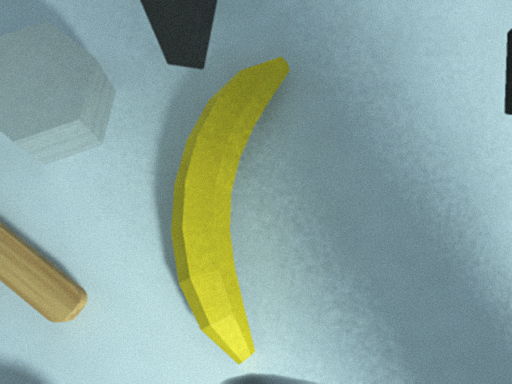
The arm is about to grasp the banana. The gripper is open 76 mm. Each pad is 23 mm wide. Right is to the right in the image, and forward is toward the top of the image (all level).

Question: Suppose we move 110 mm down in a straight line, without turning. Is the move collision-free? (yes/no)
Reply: no
